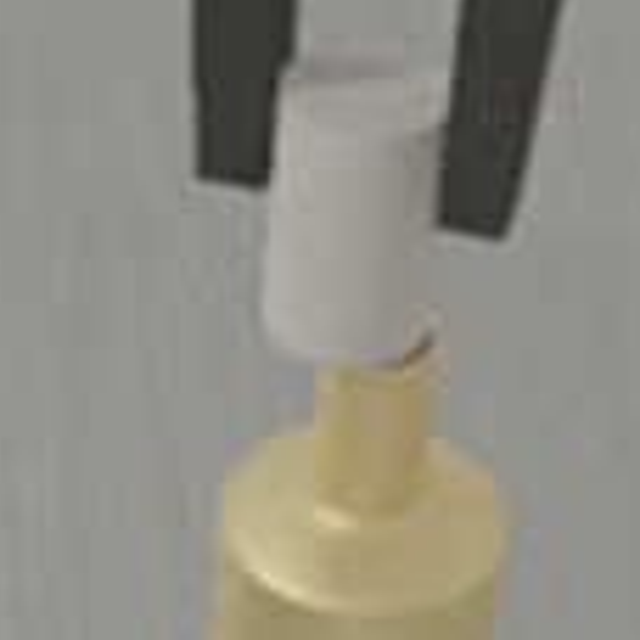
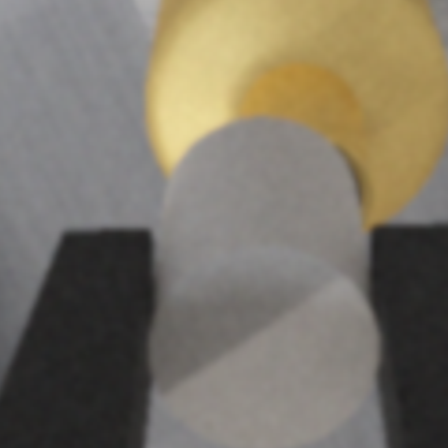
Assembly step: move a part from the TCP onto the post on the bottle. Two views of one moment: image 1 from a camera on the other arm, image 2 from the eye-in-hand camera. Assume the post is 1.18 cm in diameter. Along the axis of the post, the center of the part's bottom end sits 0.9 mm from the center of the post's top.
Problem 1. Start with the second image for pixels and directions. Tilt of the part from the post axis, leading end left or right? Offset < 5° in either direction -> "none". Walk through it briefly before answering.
Leading end at (261, 206)
20 mm back along its center line: (263, 308)
If it were straight, that would be at (263, 308)
The difference has a component of 0.0 px left
At about 13.25 px/mm, that's 0.0 / 13.25 = 0.0 mm
Its back end leans asin(0.0 / 20) = 0° that way
=> none

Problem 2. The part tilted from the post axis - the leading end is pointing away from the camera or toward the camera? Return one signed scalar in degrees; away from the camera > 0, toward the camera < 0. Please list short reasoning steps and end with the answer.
If it were straight, the part would be seen about 23° from end-on
It's seen about 23° from end-on
Its back end leans 23 - 23 = 0°
=> 0

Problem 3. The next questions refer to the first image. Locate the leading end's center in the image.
(346, 319)

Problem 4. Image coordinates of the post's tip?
(383, 333)

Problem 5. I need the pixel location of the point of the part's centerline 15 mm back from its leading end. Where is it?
(358, 195)

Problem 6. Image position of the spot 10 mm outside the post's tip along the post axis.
(392, 251)

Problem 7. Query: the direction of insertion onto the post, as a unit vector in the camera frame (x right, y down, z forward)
[-0.12, 0.84, 0.53]

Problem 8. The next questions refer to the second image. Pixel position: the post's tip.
(306, 199)

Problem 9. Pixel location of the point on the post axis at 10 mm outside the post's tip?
(309, 246)

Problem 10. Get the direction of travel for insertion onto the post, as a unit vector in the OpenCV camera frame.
[-0.01, -0.41, 0.91]

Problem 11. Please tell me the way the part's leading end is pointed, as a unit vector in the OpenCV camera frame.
[-0.01, -0.41, 0.91]

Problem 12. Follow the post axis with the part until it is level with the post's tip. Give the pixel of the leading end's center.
(261, 202)

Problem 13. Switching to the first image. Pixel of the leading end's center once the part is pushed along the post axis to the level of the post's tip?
(345, 326)
